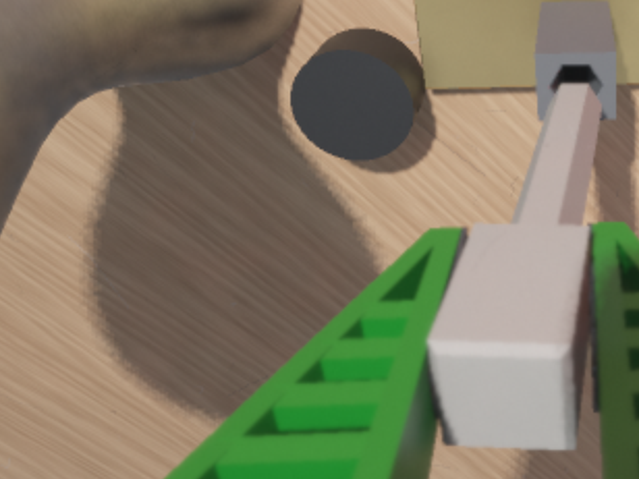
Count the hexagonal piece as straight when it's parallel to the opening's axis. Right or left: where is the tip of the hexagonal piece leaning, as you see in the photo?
right
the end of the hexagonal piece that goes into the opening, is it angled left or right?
right
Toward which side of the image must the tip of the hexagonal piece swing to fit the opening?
Left
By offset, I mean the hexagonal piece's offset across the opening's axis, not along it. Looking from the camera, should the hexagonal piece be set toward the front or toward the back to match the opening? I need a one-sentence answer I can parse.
It should be set toward the back.
